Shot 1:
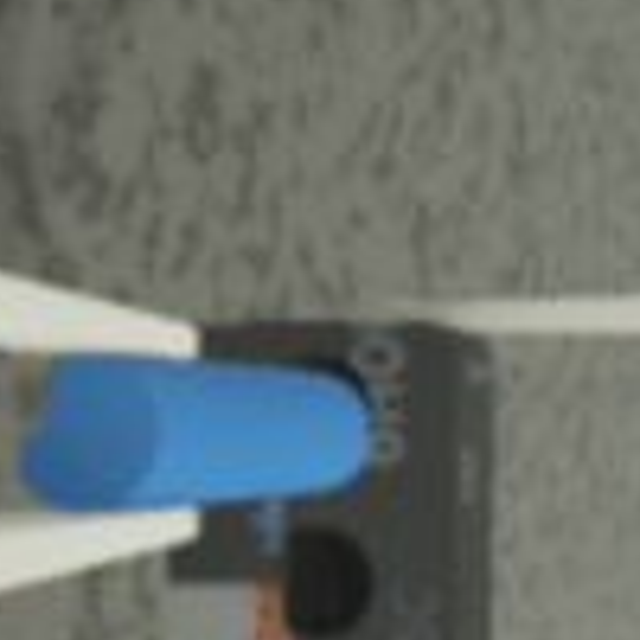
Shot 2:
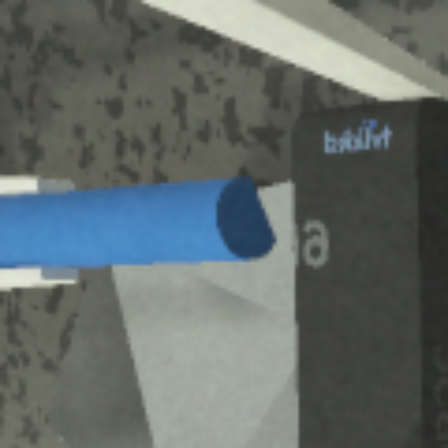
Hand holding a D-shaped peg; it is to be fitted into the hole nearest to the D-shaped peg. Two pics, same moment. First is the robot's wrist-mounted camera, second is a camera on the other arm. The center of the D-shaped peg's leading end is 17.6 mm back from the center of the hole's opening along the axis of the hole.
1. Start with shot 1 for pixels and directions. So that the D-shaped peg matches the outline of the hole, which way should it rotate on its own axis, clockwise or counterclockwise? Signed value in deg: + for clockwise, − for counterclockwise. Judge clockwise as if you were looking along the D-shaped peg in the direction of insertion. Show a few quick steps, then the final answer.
Across its tip, its midline runs from [288, 482] to [339, 381]
Matched to the hole, that would run from [314, 489] to [313, 374]
So it's rolled about 27° clockwise
Answer: -27
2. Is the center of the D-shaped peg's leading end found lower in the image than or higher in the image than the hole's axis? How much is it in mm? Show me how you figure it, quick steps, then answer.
Tip at [313, 432], hole at [316, 412]
Gap along the axis ≈ 17.6 mm
Pushed straight in, it lands at [362, 432]
Its miss has a component of 18.5 px down in the image
Scale that way ≈ 9.07 px/mm
Offset = 18.5 / 9.07 = 2.0 mm
Answer: 2.0 mm lower
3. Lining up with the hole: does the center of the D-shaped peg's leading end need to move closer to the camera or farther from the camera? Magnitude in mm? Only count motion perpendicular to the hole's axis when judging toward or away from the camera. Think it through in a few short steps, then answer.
Shot 1: tip at [313, 432], hole at [316, 412]
Shot 2: tip at [248, 218], hole at [376, 200]
Let g be the gap along the axis, d the offset away from shot 1's camera, and s the offset downward in shot 1
s ≈ 2.0 mm
In shot 1 it looks 0.2 mm out along the axis: 0.3 g + 0.95 d - 0.02 s = 0.2
In shot 2 it looks 17.2 mm out along the axis: 0.78 g - 0.62 d + 0.07 s = 17.2
Solving: g = 17.6 mm, d = -5.3 mm
Answer: 5.3 mm farther
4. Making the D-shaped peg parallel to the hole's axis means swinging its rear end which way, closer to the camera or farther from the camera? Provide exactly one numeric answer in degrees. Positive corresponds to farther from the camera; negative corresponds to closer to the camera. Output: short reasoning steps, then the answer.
Tip at [313, 432]
50 mm back along its center line: [99, 431]
If it were straight, that would be at [99, 431]
The difference has a component of 0.0 px farther from the camera
At about 13.13 px/mm, that's 0.0 / 13.13 = 0.0 mm
Its rear end leans asin(0.0 / 50) = 0° that way
Answer: 0
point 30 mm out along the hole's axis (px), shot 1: [219, 408]
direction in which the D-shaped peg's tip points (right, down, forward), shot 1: [0.19, -0.05, 0.98]
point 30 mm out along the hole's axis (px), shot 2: [212, 210]
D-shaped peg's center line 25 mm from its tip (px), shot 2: [120, 226]
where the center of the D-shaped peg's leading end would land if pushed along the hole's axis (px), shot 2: [350, 212]
